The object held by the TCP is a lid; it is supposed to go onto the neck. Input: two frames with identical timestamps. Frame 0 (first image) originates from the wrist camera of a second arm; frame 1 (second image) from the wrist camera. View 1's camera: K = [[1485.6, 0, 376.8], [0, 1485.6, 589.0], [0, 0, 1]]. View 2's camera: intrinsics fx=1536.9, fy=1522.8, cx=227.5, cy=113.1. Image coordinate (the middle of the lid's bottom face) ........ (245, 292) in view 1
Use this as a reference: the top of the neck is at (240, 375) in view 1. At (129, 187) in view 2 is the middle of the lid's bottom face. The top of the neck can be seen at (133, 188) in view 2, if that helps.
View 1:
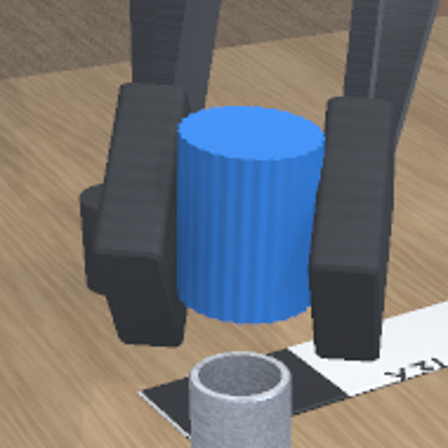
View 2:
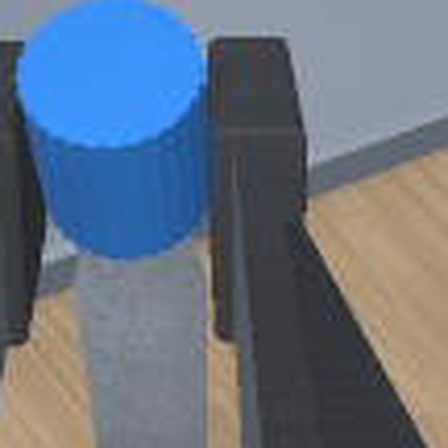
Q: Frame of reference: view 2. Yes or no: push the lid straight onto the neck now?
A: No. Tilt the lid's tail end 3° right, pivoting on its leading end. Shift the lid 6 mm farther from the camera. Then guide it straight on.
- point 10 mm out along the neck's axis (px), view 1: (239, 308)
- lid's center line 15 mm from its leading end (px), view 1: (249, 186)
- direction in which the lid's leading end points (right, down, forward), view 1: [-0.09, 0.79, 0.61]
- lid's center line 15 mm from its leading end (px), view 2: (116, 111)
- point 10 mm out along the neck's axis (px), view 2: (129, 141)
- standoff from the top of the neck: 10 mm
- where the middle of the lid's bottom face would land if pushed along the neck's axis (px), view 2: (132, 230)
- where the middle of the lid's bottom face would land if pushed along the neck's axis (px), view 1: (246, 354)
